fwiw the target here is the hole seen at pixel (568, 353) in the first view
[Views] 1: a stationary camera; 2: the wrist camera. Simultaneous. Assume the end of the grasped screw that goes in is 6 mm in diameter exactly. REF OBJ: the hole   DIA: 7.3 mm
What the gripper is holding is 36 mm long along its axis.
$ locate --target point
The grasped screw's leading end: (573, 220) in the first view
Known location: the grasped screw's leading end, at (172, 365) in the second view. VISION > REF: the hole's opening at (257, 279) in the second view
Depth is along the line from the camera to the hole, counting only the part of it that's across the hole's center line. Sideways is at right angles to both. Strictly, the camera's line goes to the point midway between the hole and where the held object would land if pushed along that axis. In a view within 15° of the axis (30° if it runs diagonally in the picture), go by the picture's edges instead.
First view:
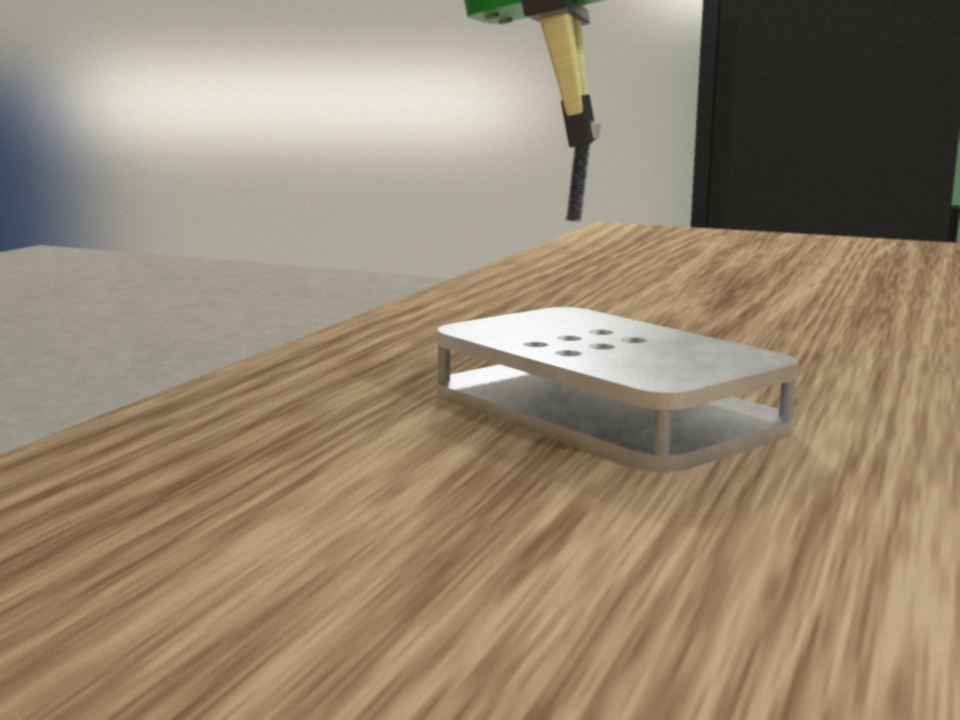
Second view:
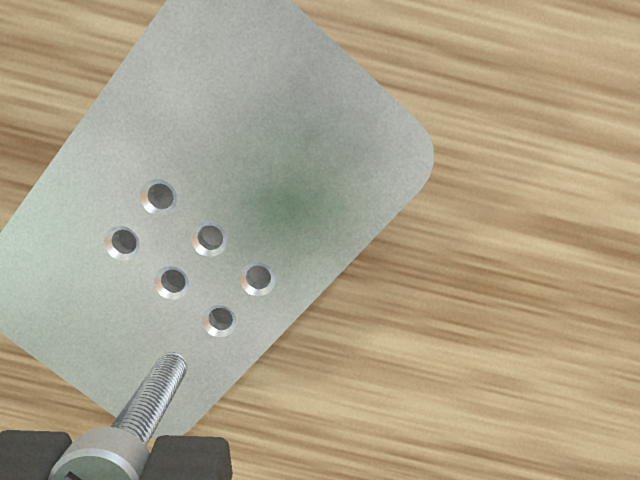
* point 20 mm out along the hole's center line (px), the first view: (569, 299)
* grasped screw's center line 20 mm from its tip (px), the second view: (136, 422)
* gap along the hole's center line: 48 mm
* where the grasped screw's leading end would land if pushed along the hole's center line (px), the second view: (228, 279)
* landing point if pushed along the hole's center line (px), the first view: (569, 348)
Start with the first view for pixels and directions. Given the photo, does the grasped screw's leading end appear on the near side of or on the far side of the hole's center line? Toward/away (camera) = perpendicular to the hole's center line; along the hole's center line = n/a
far side
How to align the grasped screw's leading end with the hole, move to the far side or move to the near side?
near side
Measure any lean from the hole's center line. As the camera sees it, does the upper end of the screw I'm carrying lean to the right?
Yes
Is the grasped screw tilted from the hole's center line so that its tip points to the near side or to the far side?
far side
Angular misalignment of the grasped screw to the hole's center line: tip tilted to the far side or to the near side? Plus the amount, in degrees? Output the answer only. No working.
far side, 4 deg
